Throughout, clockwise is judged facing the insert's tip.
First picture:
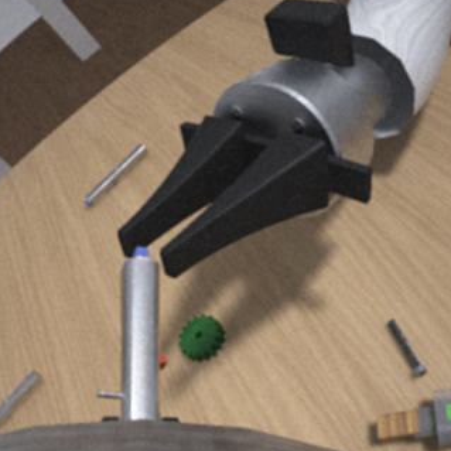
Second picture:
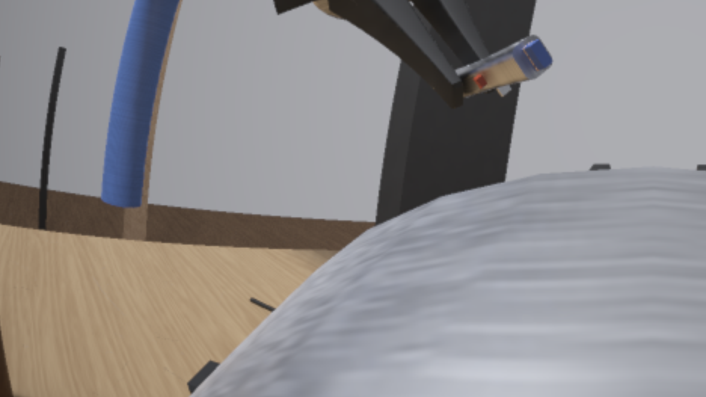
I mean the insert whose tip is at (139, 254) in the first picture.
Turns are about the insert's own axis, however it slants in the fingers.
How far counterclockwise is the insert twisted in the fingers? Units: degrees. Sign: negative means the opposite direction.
14
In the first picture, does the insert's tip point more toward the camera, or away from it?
away
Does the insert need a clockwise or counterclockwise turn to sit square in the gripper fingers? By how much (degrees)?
clockwise, 14°
